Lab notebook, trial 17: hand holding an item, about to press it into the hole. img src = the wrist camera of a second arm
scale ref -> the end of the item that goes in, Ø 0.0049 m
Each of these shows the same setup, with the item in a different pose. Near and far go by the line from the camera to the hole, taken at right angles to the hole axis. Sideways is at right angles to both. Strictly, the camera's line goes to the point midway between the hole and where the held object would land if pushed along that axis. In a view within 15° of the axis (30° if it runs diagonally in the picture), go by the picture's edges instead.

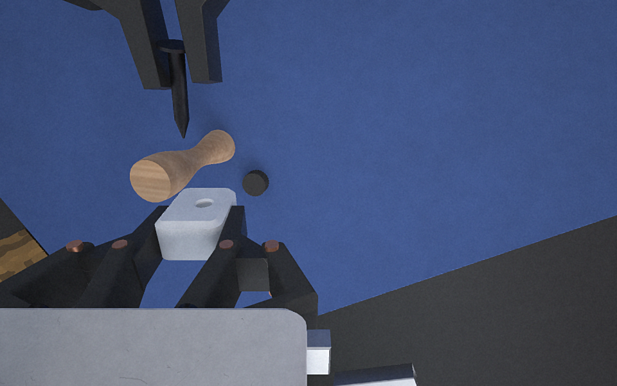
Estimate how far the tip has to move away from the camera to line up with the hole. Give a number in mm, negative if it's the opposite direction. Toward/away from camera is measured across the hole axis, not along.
1.8
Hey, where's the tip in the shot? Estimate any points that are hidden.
(183, 138)
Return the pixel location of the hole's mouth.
(203, 202)
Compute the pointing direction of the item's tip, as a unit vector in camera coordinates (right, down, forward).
[-0.16, 0.78, 0.60]

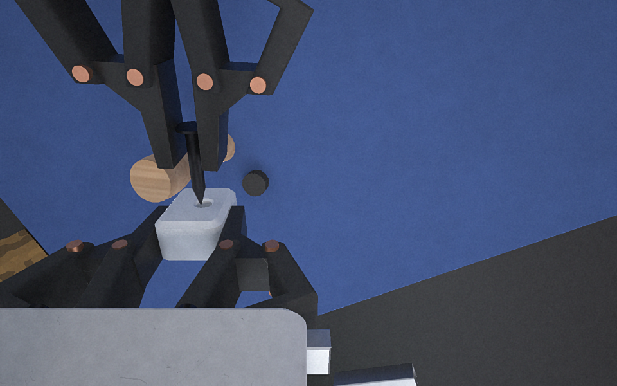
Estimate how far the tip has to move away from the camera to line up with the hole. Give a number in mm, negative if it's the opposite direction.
3.2
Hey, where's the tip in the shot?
(201, 203)
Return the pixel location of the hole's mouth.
(203, 202)
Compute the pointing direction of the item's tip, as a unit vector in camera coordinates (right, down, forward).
[-0.06, 0.86, 0.51]

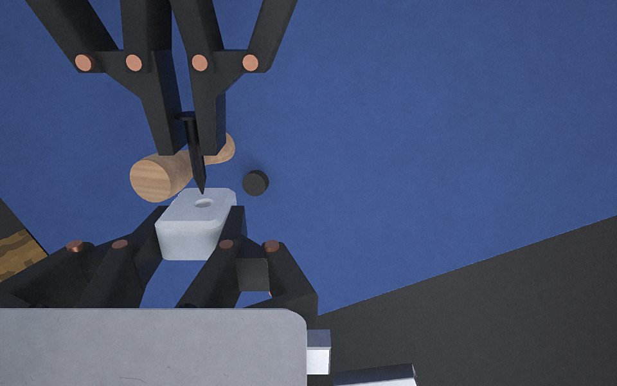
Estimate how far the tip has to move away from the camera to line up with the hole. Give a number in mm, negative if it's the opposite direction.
0.2
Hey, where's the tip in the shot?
(202, 194)
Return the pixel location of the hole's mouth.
(203, 202)
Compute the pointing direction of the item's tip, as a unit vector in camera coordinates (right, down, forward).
[0.00, 0.90, 0.44]

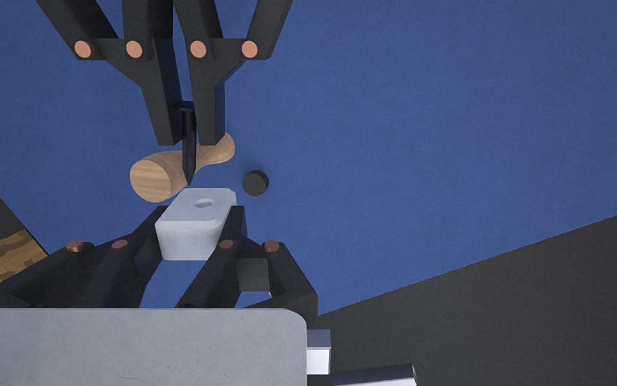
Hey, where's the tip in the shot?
(189, 185)
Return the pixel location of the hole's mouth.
(203, 202)
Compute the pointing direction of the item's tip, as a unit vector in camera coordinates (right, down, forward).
[-0.17, 0.88, 0.44]

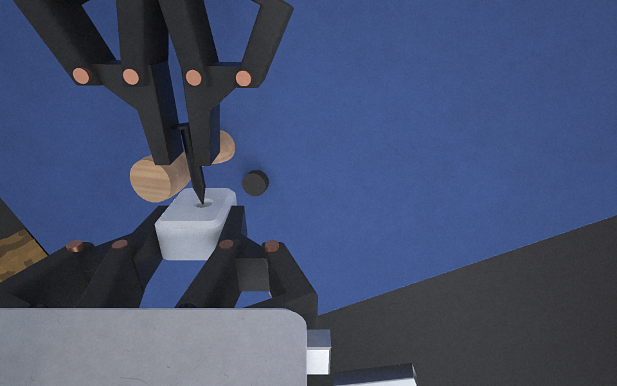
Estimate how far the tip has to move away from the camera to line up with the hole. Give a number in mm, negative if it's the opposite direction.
1.2
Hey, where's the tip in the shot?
(202, 203)
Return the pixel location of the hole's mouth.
(203, 202)
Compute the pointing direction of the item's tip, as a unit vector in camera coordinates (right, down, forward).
[0.08, 0.93, 0.36]

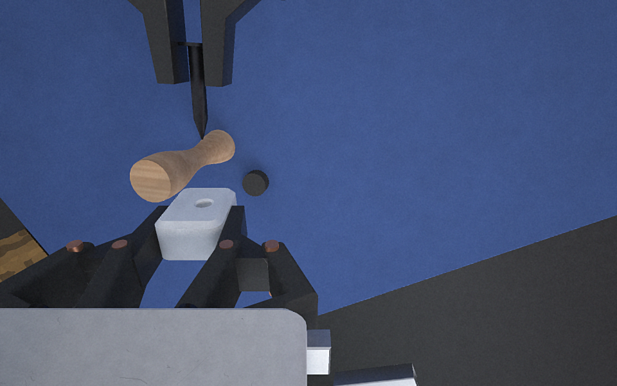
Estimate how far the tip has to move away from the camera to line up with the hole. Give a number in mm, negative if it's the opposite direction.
3.1
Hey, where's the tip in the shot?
(202, 139)
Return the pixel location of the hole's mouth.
(203, 202)
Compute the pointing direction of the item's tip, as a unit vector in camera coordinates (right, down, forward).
[-0.05, 0.92, 0.38]
